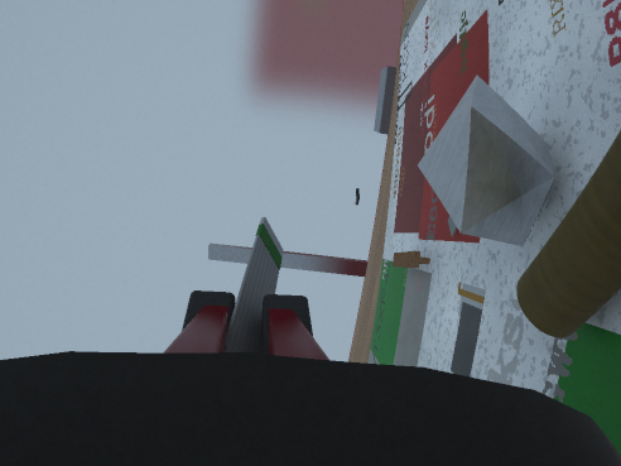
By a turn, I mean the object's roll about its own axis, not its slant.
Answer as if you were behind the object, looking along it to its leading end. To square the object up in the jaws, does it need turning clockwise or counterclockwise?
Clockwise
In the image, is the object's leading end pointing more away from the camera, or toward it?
Away
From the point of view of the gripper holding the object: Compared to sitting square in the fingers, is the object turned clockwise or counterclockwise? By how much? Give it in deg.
Counterclockwise, 31°
